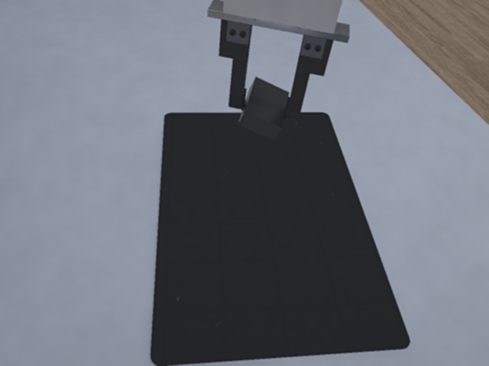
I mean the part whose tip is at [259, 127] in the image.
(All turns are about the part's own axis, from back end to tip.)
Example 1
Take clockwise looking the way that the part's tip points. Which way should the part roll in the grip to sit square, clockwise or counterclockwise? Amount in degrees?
Clockwise, 16.7 deg

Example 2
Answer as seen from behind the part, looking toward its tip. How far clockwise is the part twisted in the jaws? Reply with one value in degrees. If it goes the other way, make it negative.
-16.7
